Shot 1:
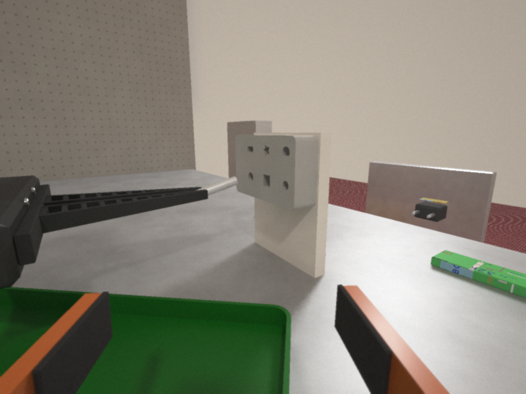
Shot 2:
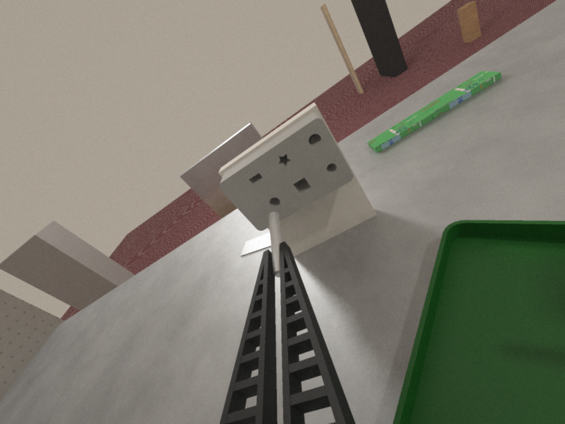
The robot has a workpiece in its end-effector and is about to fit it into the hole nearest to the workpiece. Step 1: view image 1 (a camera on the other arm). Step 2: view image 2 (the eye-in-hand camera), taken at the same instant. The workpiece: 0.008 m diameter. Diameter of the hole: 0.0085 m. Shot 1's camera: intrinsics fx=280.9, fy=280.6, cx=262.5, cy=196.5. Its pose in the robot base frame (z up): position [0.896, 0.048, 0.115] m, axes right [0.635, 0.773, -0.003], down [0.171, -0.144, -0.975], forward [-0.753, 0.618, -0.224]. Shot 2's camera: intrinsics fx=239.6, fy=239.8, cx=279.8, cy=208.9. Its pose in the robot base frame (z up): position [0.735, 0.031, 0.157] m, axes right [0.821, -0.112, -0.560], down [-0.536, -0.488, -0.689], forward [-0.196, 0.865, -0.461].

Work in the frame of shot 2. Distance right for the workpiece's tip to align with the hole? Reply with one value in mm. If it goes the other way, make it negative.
0.9

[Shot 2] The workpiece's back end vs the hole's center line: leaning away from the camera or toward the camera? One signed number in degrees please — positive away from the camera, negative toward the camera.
15

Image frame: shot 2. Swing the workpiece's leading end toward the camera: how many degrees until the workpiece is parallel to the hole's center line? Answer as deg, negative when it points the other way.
-15

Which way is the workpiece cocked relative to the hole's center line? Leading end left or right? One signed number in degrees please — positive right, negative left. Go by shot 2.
-4

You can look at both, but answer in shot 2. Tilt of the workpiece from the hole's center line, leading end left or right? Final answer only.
Left

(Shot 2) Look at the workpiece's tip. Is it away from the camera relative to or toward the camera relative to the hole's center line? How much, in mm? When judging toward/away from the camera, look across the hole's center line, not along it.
Away, 3.0 mm

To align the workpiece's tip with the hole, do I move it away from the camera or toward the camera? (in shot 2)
Toward
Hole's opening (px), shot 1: [250, 177]
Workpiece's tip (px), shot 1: [236, 180]
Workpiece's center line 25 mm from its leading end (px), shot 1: [210, 189]
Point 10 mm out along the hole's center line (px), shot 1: [240, 178]
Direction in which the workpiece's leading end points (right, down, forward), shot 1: [0.85, -0.35, 0.39]
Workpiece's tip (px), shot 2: [273, 214]
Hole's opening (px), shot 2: [274, 202]
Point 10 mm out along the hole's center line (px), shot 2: [274, 209]
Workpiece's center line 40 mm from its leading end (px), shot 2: [278, 261]
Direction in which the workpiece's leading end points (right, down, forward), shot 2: [-0.10, -0.74, 0.67]
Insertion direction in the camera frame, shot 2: [-0.02, -0.54, 0.84]
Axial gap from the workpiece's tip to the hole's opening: 12.6 mm
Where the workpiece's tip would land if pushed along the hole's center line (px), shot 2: [273, 205]
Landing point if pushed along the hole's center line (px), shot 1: [249, 178]

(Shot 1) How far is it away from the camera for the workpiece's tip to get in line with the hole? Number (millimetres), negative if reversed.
-2.8

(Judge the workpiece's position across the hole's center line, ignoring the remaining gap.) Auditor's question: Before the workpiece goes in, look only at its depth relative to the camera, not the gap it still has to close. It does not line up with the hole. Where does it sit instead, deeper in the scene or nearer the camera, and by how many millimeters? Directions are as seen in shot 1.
Deeper in the scene, 2.8 mm
